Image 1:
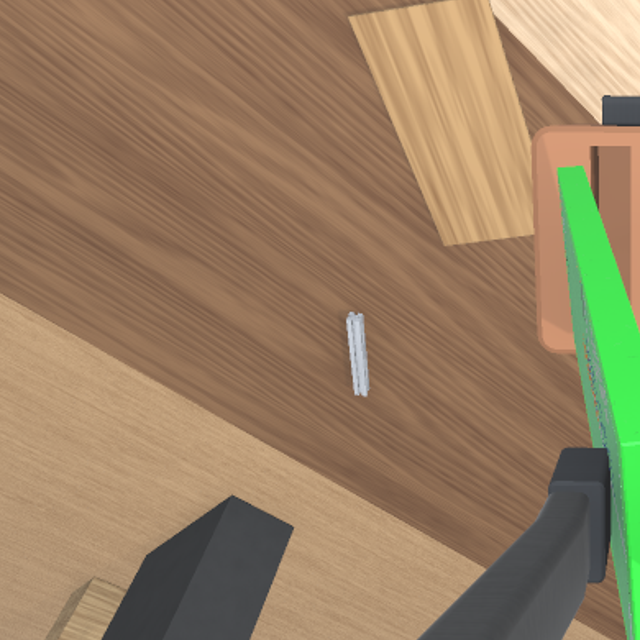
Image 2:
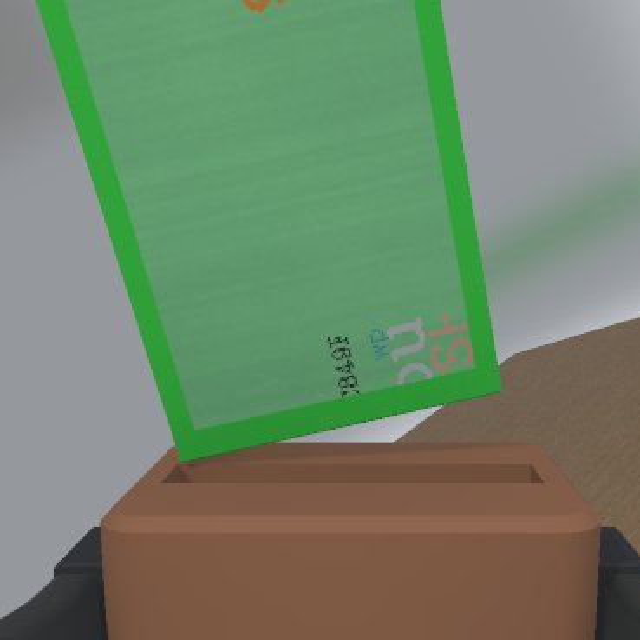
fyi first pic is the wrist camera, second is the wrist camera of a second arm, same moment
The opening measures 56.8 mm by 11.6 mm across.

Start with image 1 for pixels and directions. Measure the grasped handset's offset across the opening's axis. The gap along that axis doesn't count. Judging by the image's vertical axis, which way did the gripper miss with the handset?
Down
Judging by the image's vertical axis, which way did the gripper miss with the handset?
Down
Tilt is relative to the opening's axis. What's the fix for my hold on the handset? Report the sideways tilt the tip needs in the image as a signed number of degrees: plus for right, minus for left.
9.9°
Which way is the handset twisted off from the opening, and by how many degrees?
Counterclockwise, 3.8°
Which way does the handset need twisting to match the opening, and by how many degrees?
Clockwise, 3.8°
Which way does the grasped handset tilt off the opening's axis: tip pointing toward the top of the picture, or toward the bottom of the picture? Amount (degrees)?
11.6° up
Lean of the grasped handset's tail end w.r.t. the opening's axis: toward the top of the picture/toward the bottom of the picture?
down
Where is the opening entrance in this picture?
(611, 245)
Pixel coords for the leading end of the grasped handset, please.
(578, 256)
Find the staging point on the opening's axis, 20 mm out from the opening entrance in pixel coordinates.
(606, 256)
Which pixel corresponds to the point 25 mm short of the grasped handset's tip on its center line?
(586, 290)
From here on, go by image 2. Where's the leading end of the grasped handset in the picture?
(340, 420)
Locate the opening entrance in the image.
(353, 473)
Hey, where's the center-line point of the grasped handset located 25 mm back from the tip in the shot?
(305, 270)
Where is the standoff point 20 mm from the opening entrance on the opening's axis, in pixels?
(352, 343)
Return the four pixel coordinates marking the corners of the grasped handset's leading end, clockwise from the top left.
(186, 446), (492, 378), (502, 392), (181, 463)
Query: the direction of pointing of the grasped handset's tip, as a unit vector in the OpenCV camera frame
[0.20, 0.91, 0.36]
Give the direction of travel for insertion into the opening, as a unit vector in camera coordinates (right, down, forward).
[0.00, 0.98, 0.20]
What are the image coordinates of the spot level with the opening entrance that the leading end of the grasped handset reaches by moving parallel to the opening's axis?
(341, 458)
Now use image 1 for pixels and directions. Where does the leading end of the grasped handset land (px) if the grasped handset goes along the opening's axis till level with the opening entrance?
(580, 252)
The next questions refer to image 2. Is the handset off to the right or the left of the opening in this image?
The left
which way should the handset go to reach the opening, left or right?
right
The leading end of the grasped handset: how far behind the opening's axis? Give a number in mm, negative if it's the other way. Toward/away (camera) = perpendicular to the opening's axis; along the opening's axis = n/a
+9.2
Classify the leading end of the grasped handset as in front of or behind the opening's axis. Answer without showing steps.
behind
